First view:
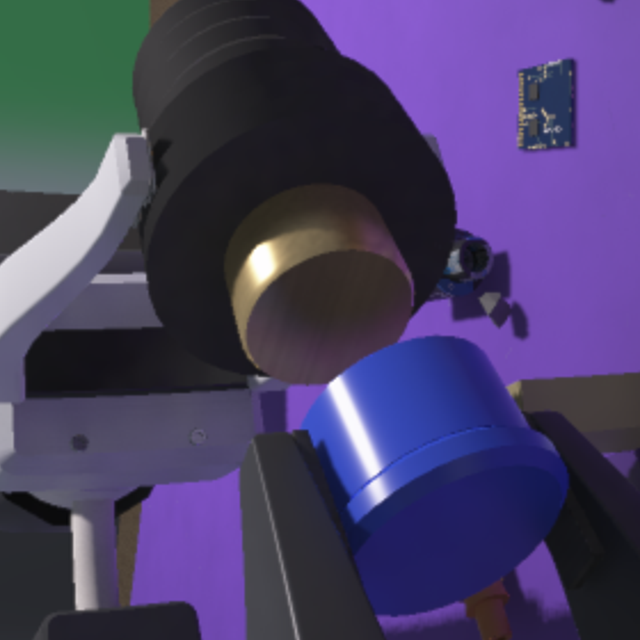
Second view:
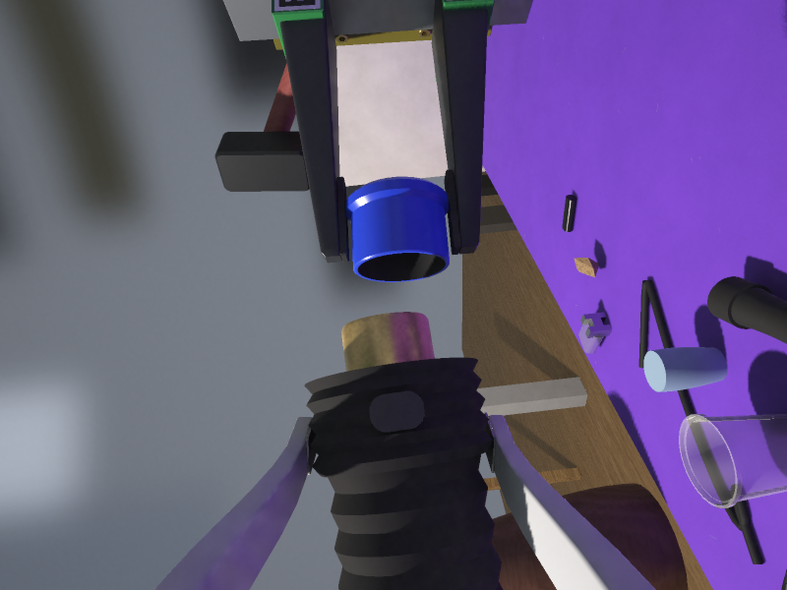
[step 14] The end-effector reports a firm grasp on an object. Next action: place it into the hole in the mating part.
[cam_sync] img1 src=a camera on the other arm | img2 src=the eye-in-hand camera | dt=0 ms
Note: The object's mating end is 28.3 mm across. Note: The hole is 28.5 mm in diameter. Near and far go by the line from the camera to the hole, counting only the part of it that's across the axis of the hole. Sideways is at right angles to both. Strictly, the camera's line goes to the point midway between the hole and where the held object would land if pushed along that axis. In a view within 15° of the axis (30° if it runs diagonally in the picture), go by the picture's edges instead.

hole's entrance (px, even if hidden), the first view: [397, 416]
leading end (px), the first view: [330, 321]
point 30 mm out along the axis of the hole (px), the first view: [335, 289]
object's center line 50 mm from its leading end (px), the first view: [265, 154]
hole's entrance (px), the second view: [401, 268]
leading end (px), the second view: [384, 322]
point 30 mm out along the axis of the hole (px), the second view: [408, 360]
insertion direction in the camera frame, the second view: [-0.07, -0.96, 0.26]
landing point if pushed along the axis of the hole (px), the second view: [381, 273]
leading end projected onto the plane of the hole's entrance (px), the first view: [366, 397]
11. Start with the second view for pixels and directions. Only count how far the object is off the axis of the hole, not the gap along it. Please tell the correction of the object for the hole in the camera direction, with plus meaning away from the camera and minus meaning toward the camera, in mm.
-4.2 mm
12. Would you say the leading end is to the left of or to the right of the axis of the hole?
left
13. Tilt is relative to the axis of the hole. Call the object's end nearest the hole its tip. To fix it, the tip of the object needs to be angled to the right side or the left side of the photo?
It needs to be angled to the right side.
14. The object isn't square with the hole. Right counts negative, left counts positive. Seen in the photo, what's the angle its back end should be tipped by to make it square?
4°
